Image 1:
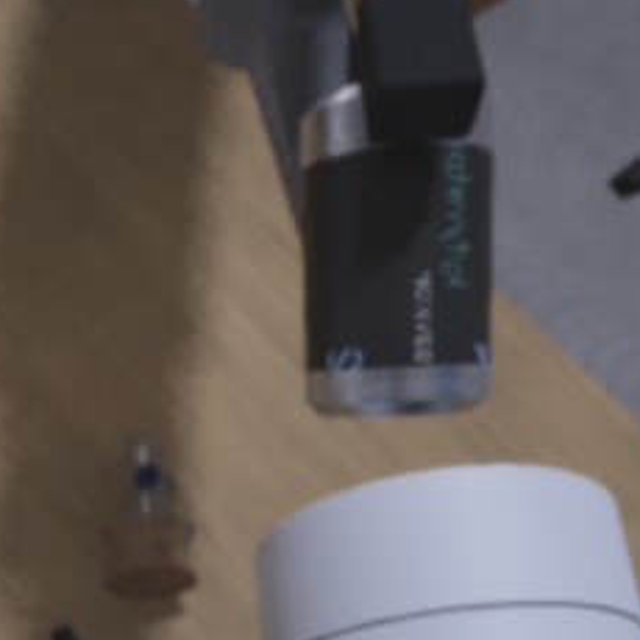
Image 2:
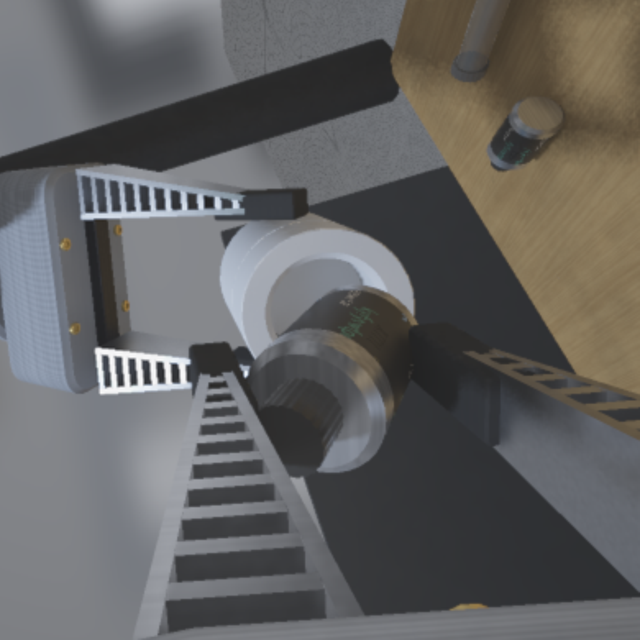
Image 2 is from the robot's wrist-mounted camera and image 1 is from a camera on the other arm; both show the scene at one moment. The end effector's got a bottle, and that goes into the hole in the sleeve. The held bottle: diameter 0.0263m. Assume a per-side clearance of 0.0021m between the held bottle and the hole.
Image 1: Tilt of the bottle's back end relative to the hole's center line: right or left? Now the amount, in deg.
Right, 9.3°
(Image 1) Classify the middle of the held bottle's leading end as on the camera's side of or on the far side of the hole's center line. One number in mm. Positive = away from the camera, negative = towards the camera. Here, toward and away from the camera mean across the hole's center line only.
2.0
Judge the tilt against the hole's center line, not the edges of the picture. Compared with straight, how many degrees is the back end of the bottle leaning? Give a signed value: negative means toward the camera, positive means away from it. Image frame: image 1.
-30.7°
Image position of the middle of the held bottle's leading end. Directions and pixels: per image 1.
x=395, y=412
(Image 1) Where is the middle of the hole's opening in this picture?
x=426, y=543
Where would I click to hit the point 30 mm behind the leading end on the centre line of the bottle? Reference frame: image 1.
x=395, y=200
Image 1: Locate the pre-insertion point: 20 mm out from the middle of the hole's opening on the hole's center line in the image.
x=404, y=416
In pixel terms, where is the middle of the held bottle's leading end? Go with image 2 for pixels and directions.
x=363, y=334
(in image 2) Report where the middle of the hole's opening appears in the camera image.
x=327, y=312
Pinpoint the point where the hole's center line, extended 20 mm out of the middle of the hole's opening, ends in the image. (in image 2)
x=351, y=334
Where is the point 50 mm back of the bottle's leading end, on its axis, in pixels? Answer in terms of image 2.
x=295, y=426
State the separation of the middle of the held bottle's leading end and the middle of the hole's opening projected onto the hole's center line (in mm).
22.0 mm
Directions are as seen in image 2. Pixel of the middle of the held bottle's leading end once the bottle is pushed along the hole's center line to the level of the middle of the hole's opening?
x=335, y=310
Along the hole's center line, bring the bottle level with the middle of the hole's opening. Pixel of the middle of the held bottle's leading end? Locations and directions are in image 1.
x=419, y=549
